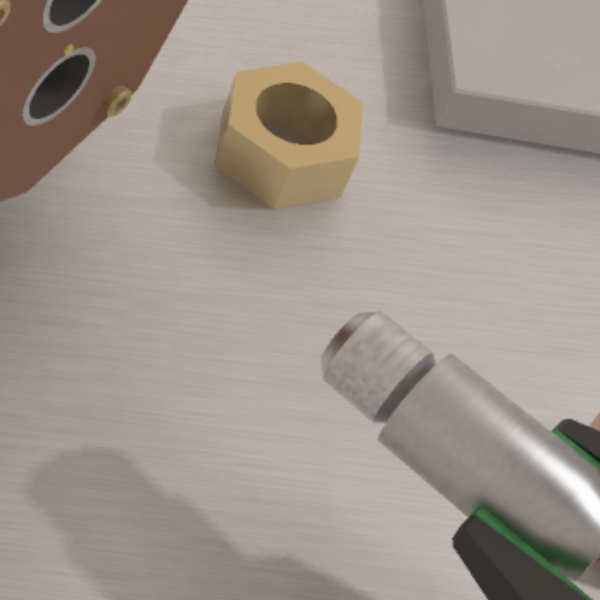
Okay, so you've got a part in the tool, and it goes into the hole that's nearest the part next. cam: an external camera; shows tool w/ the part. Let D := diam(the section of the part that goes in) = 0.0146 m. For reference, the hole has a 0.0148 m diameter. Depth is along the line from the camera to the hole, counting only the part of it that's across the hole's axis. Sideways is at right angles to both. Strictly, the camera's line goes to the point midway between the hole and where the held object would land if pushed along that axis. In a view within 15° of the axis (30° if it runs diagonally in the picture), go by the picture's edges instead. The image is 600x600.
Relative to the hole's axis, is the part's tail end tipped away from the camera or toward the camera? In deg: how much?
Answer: Away, 1°
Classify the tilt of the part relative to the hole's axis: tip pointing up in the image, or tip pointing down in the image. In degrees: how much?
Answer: Down, 2°
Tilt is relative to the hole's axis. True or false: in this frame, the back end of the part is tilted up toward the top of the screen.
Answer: True
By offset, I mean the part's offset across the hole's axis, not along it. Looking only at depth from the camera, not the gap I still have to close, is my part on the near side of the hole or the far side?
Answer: It's on the far side.
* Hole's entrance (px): (59, 86)
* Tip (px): (341, 337)
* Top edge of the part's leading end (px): (362, 313)
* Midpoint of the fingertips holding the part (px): (508, 477)
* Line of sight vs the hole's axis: 67°
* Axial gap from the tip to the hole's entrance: 62.1 mm
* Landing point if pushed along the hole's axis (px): (70, 97)
